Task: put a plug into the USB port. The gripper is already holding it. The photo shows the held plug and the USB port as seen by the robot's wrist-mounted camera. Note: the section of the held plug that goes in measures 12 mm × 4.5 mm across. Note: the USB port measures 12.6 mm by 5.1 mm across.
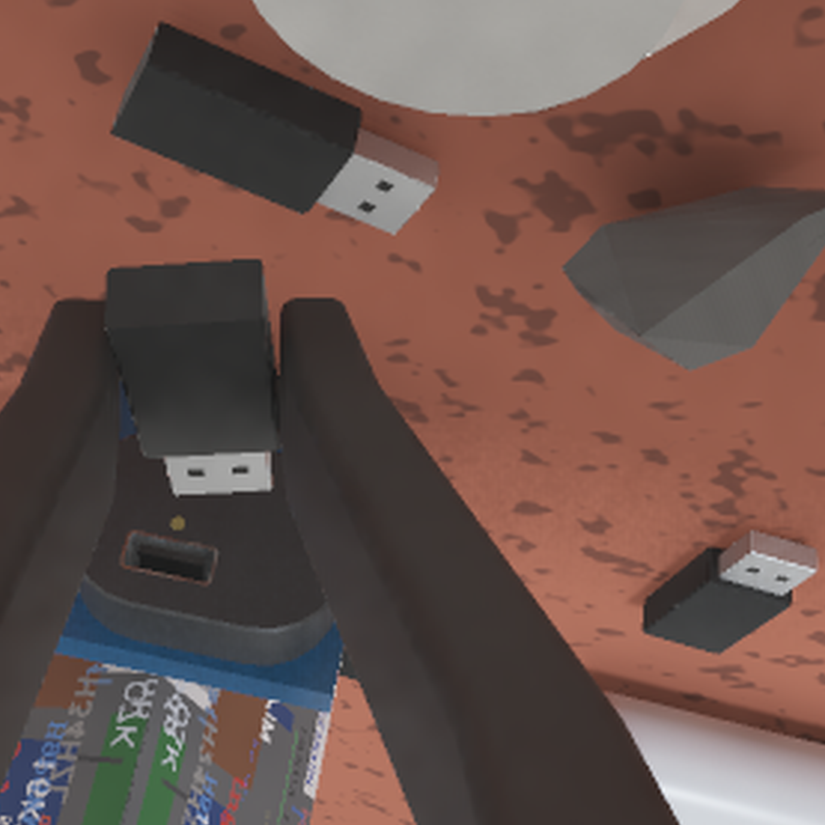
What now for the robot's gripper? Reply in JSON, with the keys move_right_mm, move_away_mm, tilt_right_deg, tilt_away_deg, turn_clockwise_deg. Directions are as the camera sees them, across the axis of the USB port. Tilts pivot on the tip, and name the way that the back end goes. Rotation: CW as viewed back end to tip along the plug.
{"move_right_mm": -7.3, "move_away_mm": 4.5, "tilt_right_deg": 6, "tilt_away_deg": -2, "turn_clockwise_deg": 13}

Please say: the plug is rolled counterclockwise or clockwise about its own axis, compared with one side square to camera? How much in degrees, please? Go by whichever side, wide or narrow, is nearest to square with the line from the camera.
Clockwise, 10°

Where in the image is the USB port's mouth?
(169, 557)

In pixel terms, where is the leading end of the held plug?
(222, 477)

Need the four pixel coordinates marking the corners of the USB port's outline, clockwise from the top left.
(131, 532), (216, 550), (208, 583), (121, 564)

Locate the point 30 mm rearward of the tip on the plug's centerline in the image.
(195, 344)

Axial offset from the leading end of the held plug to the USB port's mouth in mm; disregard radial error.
34.5 mm

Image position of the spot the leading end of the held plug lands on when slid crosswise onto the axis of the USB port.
(163, 445)

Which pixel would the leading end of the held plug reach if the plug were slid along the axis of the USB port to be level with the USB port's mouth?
(220, 585)
